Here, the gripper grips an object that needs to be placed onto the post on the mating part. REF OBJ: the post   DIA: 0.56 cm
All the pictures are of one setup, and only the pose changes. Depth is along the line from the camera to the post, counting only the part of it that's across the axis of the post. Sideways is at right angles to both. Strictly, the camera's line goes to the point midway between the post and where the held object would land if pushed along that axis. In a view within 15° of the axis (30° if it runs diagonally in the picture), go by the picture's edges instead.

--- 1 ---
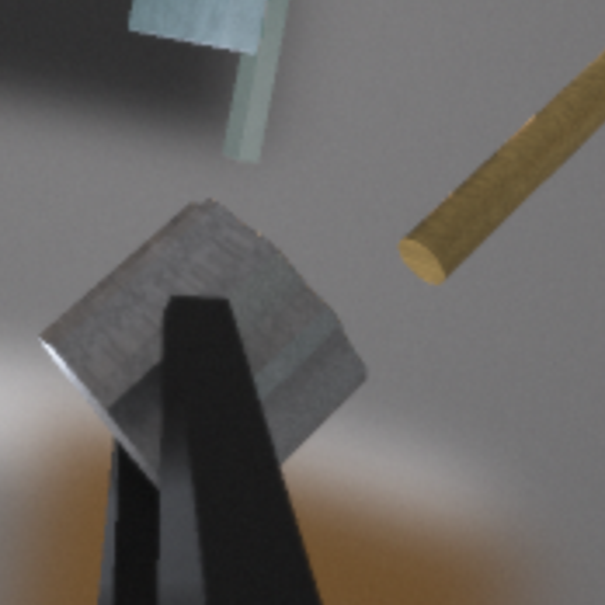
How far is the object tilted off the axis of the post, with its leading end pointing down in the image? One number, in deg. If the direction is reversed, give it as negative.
-1
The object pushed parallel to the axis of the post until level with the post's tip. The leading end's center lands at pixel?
[363, 212]

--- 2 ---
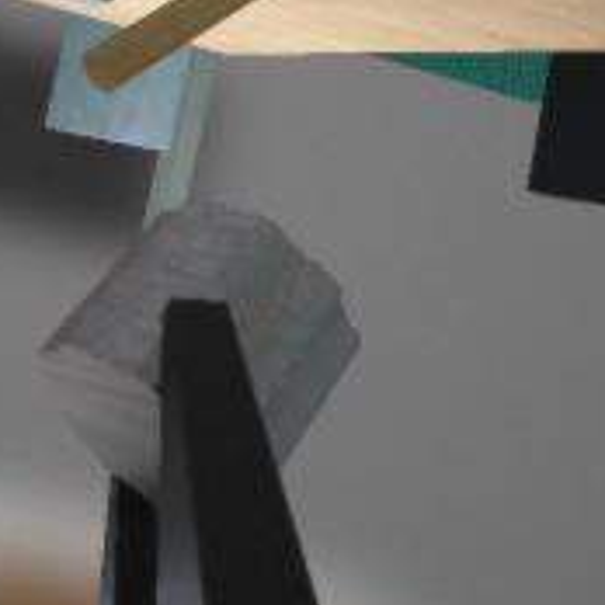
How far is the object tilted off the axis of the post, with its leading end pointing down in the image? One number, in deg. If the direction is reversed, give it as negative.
-10
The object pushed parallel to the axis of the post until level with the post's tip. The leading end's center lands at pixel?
[280, 261]

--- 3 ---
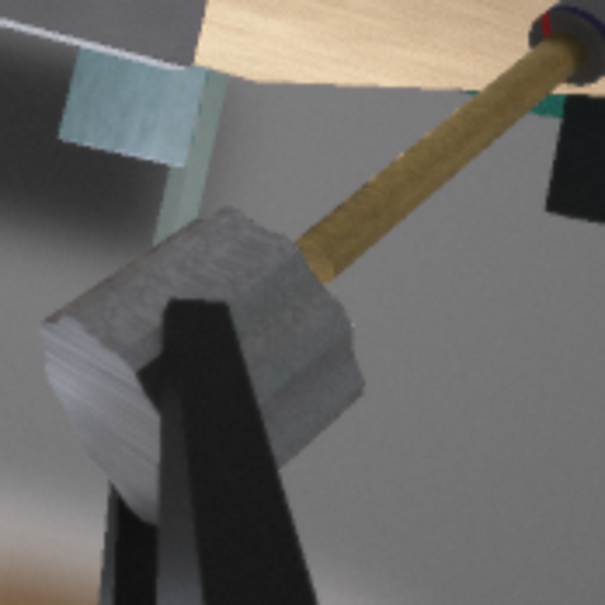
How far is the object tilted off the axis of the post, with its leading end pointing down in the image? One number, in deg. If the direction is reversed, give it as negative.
2
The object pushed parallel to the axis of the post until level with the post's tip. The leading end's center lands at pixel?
[321, 268]

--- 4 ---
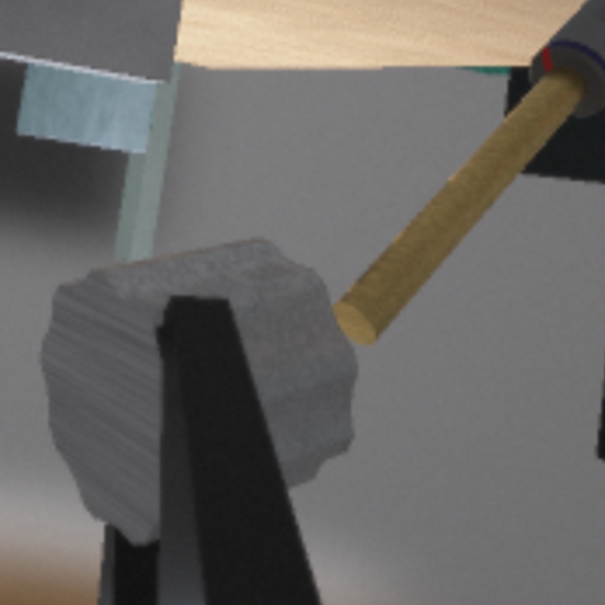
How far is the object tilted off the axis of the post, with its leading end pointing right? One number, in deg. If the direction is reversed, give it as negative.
22
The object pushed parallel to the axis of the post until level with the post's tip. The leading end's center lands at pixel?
[332, 291]

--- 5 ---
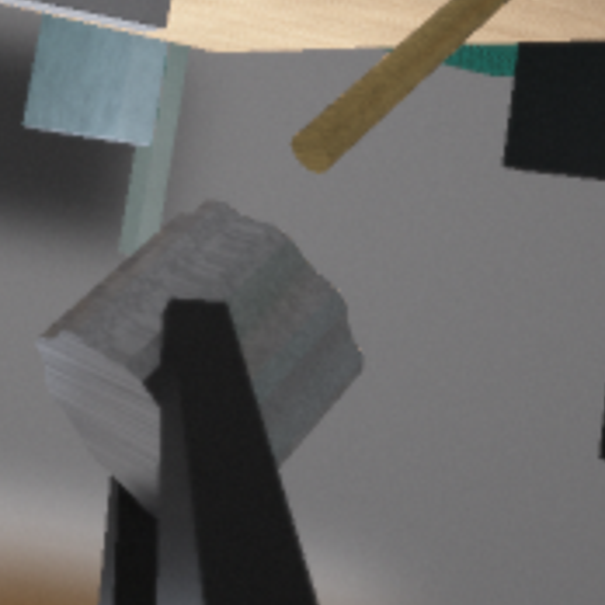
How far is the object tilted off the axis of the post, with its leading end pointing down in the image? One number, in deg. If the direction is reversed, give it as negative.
-1
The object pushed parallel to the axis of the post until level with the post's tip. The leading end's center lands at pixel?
[381, 180]

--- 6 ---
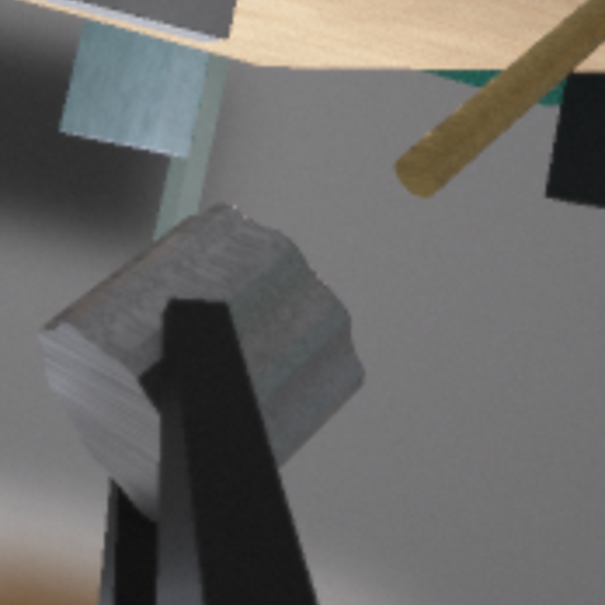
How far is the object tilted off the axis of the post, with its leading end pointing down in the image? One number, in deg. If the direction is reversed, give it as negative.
0
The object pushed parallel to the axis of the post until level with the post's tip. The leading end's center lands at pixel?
[415, 176]

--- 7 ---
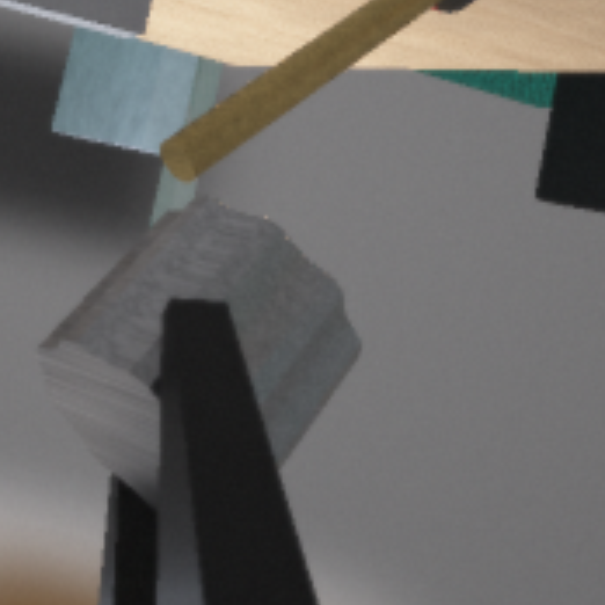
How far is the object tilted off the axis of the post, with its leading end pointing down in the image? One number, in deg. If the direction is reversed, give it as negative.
-9
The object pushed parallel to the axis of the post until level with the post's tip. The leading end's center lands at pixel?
[292, 258]

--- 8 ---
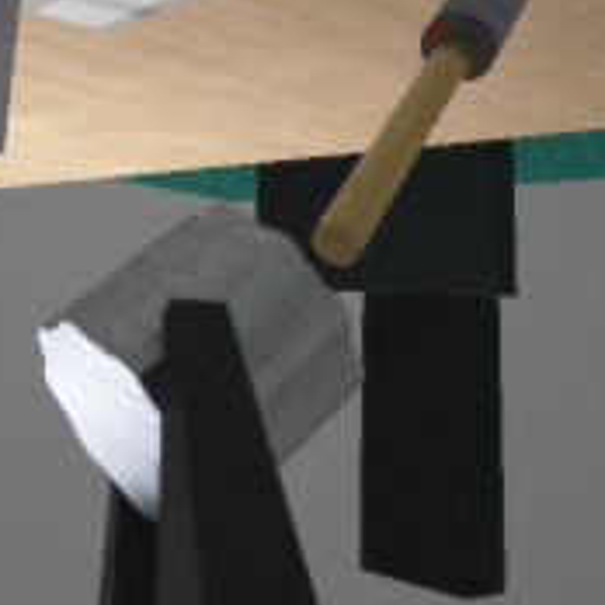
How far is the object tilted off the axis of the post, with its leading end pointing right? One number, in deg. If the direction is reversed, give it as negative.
14
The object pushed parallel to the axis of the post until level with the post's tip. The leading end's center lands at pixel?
[320, 226]
